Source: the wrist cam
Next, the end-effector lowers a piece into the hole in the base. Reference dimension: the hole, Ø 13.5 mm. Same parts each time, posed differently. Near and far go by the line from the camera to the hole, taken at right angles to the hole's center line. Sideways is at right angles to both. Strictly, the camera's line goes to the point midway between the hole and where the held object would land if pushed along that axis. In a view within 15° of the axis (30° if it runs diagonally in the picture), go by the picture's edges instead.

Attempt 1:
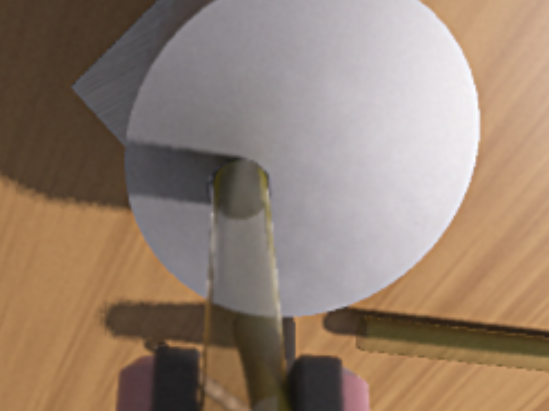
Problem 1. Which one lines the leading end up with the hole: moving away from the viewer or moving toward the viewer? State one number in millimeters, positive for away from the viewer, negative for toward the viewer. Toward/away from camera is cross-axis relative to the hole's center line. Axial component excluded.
+1.5

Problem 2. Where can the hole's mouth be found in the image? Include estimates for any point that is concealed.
(239, 190)

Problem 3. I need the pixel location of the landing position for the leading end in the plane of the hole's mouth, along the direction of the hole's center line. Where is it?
(240, 183)

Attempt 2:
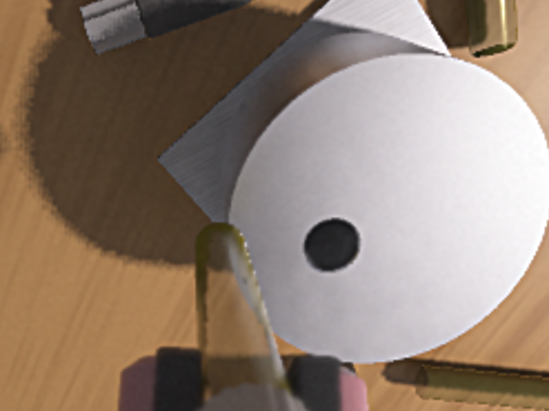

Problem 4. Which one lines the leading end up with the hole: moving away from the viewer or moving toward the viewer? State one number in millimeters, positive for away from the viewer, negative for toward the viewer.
+12.3

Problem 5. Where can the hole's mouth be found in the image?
(331, 246)

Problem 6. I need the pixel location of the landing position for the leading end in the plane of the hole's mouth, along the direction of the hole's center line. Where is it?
(218, 234)

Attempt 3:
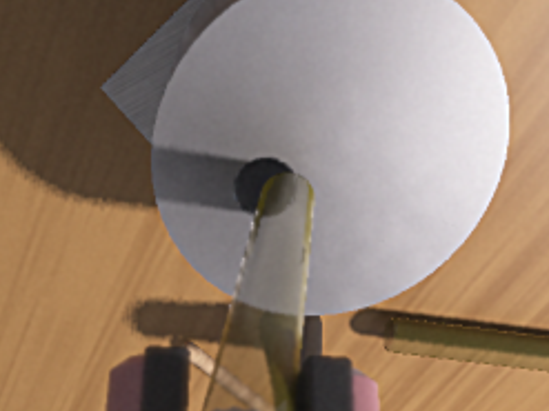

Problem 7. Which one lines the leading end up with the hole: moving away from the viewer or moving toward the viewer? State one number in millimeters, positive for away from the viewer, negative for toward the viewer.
-2.2

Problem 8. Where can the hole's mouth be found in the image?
(264, 188)

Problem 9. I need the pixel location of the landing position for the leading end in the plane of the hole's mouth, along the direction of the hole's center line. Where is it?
(286, 193)

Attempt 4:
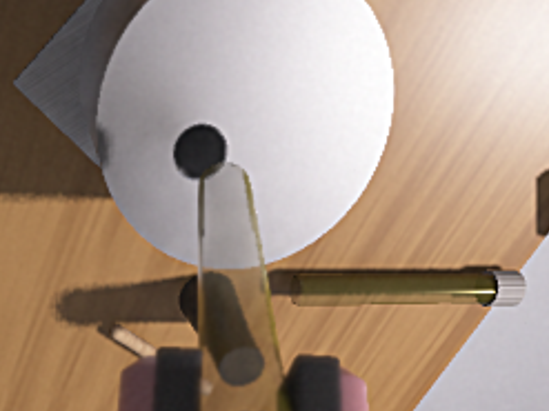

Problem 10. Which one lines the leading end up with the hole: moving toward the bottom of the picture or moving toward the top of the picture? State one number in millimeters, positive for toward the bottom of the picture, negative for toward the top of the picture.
-0.5

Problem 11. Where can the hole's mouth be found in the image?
(200, 153)

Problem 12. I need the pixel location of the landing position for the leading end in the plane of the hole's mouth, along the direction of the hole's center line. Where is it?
(200, 155)

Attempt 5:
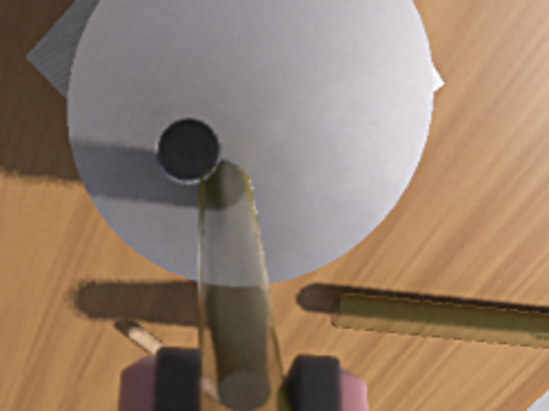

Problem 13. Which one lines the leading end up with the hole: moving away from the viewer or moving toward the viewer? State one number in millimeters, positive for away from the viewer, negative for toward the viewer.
-8.2

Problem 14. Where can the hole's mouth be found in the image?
(188, 151)

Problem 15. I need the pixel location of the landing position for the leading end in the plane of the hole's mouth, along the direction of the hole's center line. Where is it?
(224, 186)

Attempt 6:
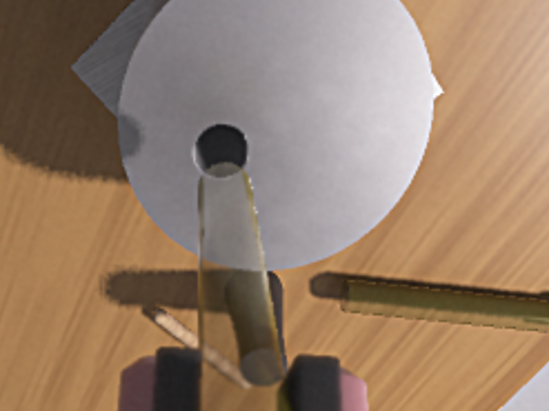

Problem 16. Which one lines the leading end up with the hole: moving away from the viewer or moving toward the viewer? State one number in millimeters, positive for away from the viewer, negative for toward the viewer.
0.0

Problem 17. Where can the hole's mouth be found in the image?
(221, 152)

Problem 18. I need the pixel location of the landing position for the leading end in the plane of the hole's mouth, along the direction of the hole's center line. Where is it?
(221, 152)

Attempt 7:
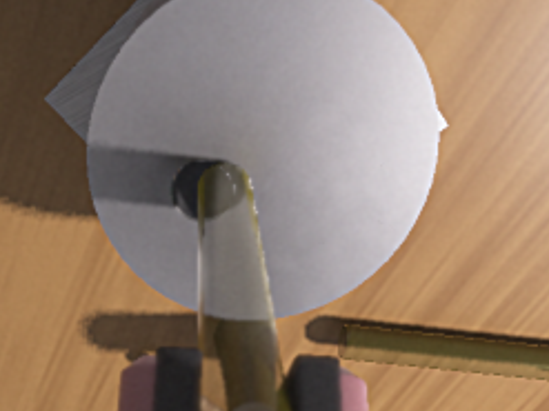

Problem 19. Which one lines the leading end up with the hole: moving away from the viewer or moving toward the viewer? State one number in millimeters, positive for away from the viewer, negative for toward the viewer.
+0.8

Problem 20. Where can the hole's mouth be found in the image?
(202, 191)

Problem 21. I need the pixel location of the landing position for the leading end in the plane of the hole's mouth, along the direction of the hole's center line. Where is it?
(224, 186)
